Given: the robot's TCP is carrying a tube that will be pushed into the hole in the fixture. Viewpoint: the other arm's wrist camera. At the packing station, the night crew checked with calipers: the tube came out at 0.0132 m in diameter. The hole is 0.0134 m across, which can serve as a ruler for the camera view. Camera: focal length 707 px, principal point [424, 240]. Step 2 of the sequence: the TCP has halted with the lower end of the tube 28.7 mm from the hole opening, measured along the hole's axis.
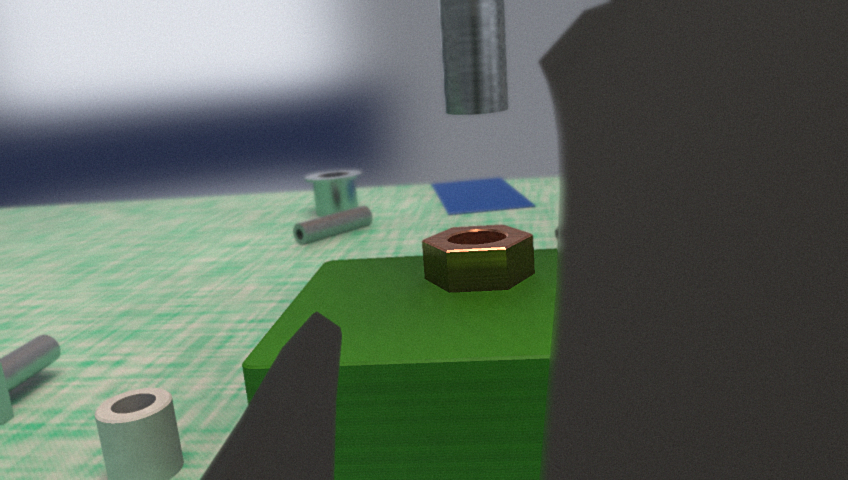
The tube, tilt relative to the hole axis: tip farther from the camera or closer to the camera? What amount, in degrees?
Farther, 3°
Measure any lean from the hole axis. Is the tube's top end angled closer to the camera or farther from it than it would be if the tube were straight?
It's angled closer to the camera.
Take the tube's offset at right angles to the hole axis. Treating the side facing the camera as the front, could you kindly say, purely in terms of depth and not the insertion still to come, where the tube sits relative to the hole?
In front of it
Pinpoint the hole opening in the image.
[476, 236]
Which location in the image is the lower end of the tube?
[476, 110]
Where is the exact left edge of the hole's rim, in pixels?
[447, 238]
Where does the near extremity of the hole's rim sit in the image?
[477, 243]
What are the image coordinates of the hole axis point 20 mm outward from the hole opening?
[471, 148]
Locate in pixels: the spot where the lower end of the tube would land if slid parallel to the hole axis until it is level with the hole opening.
[485, 243]
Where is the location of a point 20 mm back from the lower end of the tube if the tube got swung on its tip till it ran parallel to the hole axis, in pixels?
[470, 10]
